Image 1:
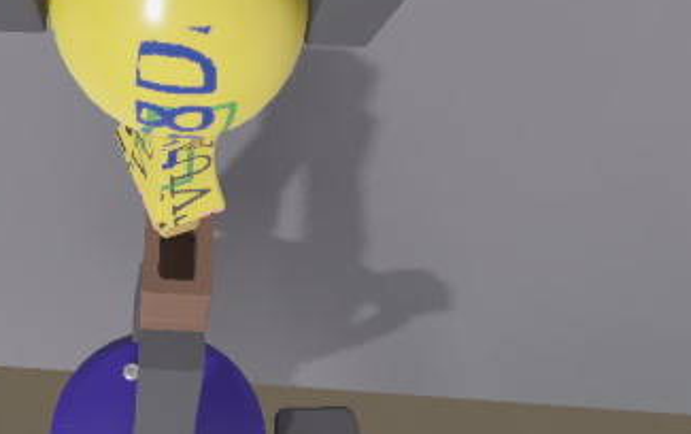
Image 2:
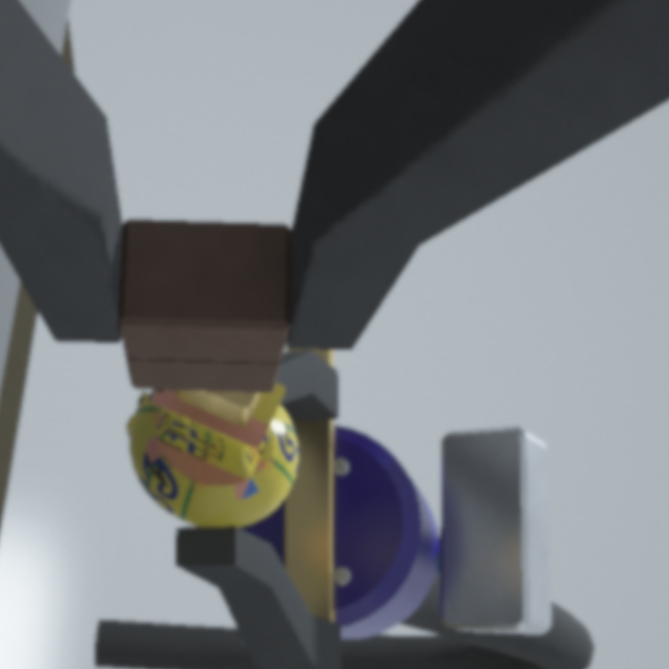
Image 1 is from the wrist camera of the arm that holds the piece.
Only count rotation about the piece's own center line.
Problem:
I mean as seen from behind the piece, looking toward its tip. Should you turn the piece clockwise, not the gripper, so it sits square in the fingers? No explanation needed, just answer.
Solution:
yes
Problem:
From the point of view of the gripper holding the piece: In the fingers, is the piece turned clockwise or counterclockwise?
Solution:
counterclockwise
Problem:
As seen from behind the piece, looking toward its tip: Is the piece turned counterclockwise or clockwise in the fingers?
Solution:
counterclockwise
